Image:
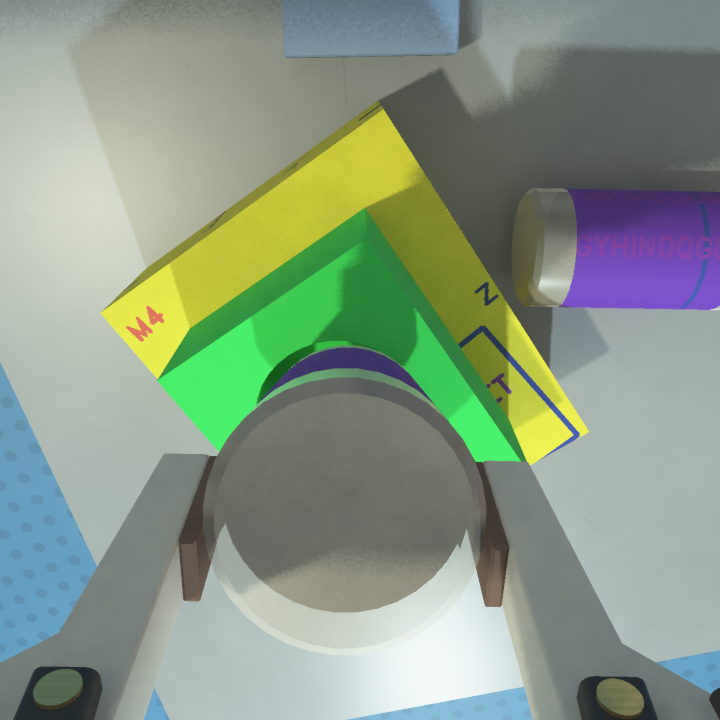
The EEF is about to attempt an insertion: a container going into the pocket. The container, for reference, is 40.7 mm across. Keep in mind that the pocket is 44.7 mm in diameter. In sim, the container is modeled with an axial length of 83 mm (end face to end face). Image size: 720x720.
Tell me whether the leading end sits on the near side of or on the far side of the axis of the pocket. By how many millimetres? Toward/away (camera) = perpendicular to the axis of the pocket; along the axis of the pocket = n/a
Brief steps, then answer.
Leading end at (347, 424), pocket at (338, 418)
Gap along the axis ≈ 9.8 mm
Pushed straight in, it lands at (347, 407)
Its miss has a component of 11.5 px to the near side
Scale that way ≈ 3.34 px/mm
Offset = 11.5 / 3.34 = 3.4 mm
So: Near side, 3.4 mm

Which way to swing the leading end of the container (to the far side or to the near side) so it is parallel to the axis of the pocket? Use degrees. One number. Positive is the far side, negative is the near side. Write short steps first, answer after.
Leading end at (347, 424)
50 mm back along its center line: (346, 469)
If it were straight, that would be at (344, 545)
The difference has a component of 69.0 px to the near side
At about 4.5 px/mm, that's 69.0 / 4.5 = 15.3 mm
Its tail end leans asin(15.3 / 50) = 18° that way, so its leading end points to the far side
So: -18
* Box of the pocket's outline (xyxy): [255, 341, 420, 489]
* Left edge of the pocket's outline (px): (255, 415)
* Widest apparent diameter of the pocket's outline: 166 px
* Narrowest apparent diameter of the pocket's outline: 147 px
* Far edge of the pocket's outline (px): (335, 489)
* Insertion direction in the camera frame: [0.00, -0.38, 0.92]
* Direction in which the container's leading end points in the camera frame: [-0.01, -0.08, 1.00]
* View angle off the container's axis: 10°
